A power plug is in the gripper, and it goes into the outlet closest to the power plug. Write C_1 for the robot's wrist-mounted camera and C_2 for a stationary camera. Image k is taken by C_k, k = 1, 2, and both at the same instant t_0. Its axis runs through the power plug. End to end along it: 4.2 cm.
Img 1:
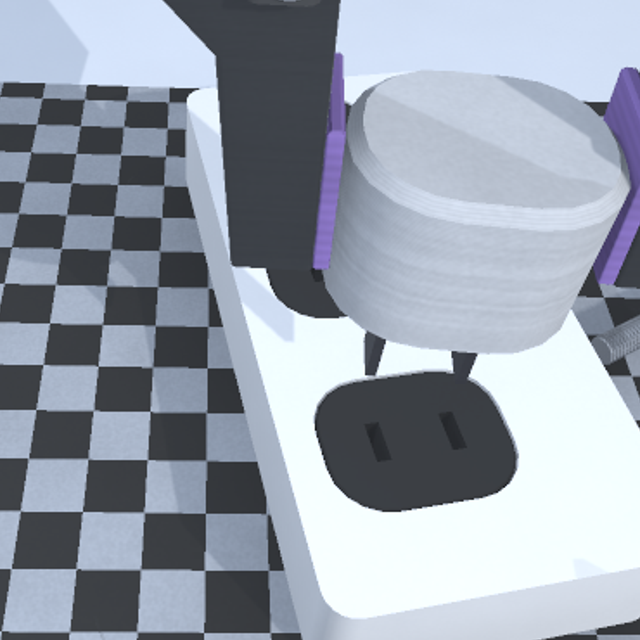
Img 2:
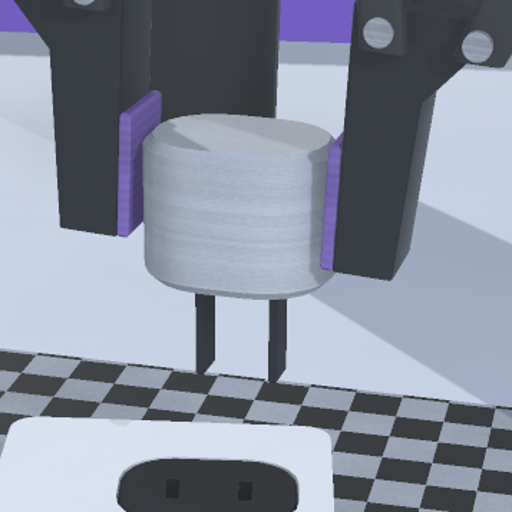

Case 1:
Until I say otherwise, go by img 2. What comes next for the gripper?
Twist the power plug 15° anticlockwise, as seen from its top. Move the power plug 5.1 mm to the left and 1.5 mm nearer to the camera. Then guide it straight in.
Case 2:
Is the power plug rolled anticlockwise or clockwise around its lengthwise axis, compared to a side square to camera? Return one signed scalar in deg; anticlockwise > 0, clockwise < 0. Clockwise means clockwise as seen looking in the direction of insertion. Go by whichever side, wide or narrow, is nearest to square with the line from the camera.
-16
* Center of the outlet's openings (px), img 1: [415, 435]
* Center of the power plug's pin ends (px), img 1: [413, 363]
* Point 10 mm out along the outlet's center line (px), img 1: [427, 399]
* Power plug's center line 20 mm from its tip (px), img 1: [445, 268]
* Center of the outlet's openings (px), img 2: [208, 489]
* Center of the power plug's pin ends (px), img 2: [241, 372]
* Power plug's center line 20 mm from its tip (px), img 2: [241, 261]
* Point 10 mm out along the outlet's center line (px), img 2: [209, 438]
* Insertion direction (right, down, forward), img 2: [-0.08, 0.90, 0.44]
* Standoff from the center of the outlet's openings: 21.9 mm
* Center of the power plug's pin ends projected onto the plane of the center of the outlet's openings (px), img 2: [237, 486]
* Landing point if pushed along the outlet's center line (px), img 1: [388, 449]
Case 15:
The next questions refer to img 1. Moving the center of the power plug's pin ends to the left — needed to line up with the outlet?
No
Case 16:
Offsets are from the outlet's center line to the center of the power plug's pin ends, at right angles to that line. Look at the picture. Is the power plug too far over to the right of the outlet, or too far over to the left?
left
